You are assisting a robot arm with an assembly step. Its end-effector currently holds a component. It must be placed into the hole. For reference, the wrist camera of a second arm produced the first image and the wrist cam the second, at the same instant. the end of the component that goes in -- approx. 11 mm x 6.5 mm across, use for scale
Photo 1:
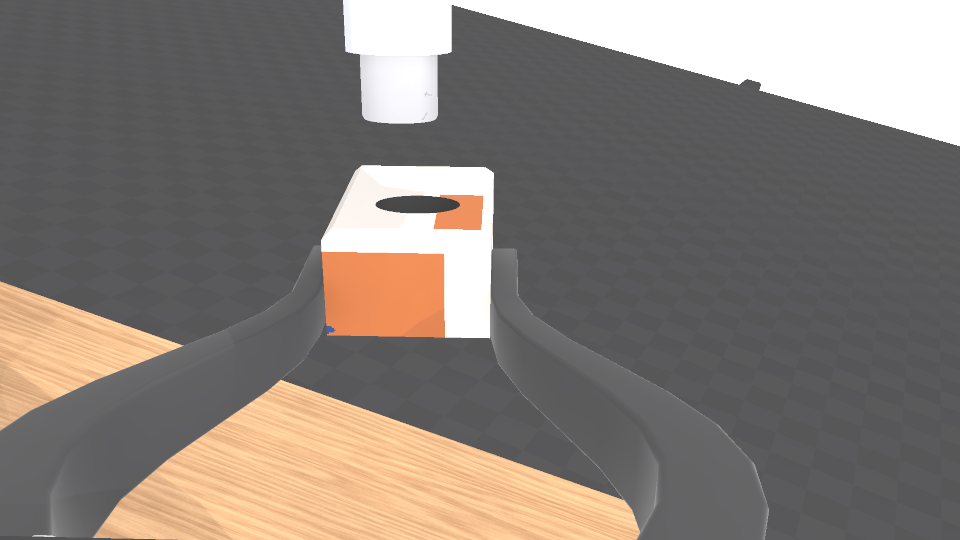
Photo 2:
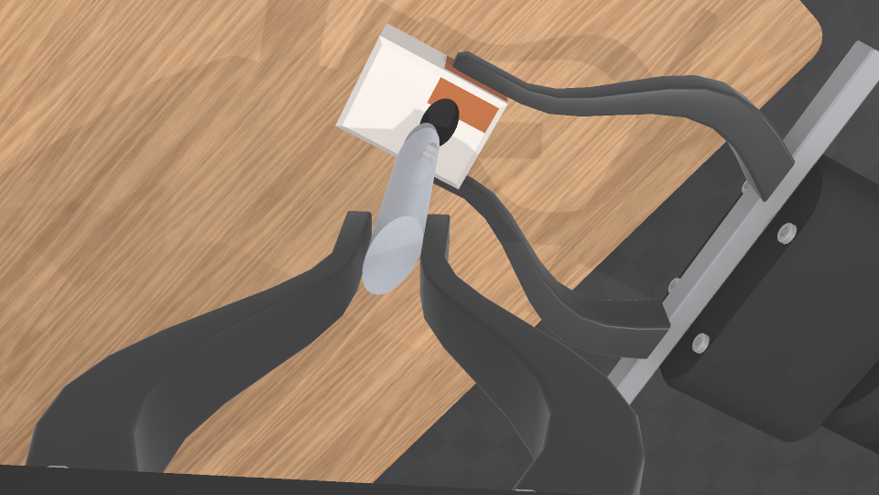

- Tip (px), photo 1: (400, 118)
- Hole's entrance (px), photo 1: (417, 204)
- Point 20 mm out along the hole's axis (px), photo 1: (415, 68)
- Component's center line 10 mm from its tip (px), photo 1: (398, 48)
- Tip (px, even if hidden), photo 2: (419, 145)
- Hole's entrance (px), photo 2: (438, 123)
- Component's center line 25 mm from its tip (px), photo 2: (409, 186)
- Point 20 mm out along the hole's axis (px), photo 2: (433, 152)
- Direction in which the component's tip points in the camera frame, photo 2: [0.06, -0.42, 0.90]
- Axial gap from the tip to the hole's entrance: 12 mm
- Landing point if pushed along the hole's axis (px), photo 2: (423, 127)
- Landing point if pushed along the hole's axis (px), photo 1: (402, 198)

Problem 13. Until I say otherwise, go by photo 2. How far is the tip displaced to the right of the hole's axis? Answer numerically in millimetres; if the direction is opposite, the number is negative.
-3

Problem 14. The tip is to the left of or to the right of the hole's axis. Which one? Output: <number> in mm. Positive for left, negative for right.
+3

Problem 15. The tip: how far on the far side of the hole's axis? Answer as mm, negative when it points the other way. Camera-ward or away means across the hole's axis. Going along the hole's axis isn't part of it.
+2

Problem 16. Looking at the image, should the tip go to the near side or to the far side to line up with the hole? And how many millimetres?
2 mm to the near side

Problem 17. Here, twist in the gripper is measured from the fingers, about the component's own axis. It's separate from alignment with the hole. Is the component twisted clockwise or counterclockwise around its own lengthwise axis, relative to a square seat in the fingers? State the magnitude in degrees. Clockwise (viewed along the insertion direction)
27° clockwise

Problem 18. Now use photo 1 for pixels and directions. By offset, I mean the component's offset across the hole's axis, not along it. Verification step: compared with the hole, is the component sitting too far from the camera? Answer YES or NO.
YES

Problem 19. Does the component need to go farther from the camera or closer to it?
Closer to the camera, by 3 mm.
